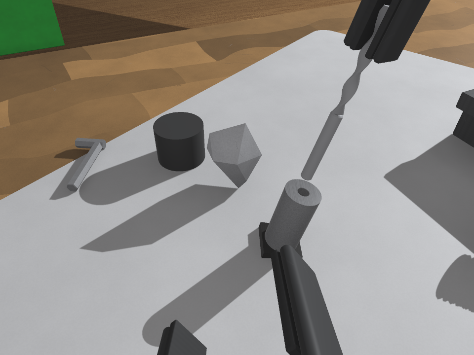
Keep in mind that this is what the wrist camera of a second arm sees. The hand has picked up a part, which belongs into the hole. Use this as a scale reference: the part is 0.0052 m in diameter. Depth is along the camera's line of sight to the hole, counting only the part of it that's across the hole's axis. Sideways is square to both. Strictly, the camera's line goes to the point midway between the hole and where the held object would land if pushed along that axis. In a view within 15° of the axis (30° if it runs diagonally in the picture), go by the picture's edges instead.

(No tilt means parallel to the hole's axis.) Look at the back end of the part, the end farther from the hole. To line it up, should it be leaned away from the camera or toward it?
Toward it
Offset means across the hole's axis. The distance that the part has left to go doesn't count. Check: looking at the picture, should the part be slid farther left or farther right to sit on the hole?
Farther right
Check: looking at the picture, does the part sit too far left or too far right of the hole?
Too far left
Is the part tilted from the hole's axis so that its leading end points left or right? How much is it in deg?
Left, 1.1°
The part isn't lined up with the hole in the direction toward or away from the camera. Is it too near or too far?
Too near
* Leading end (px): [305, 177]
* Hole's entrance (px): [303, 192]
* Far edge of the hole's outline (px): [304, 188]
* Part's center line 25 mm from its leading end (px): [329, 130]
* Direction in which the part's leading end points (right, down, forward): [-0.26, 0.76, 0.60]
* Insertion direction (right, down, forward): [-0.22, 0.74, 0.64]
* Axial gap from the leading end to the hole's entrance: 11 mm
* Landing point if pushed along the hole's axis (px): [297, 194]
